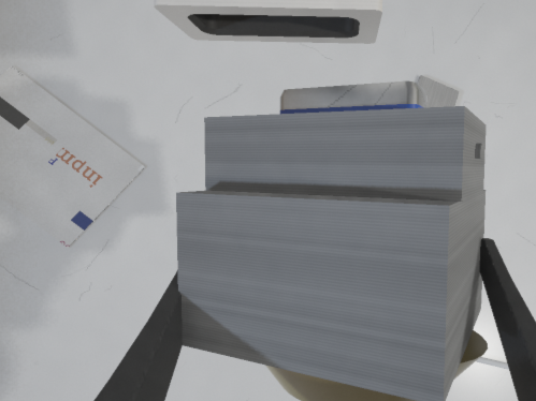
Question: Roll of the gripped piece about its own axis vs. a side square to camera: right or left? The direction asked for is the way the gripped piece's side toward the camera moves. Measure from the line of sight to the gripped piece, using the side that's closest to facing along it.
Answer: left
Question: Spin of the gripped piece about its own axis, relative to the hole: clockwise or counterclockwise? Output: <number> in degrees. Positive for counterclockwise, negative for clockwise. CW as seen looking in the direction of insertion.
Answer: 25
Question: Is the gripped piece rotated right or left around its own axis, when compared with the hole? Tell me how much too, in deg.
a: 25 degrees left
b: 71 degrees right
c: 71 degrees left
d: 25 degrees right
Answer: a
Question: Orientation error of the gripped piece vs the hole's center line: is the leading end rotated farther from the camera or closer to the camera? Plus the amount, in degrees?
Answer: 0 degrees
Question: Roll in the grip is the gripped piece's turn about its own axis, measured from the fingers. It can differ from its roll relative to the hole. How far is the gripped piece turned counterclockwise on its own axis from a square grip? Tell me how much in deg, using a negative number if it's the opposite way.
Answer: 25
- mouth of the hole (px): (277, 26)
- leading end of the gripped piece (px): (351, 89)
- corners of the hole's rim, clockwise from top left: (189, 15), (354, 19), (353, 36), (208, 33)
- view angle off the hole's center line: 73 degrees
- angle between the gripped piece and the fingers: 56 degrees
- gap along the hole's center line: 12 mm
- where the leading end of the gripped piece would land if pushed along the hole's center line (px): (352, 31)
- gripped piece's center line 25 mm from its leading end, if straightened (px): (350, 209)
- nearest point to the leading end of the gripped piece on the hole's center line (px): (277, 86)
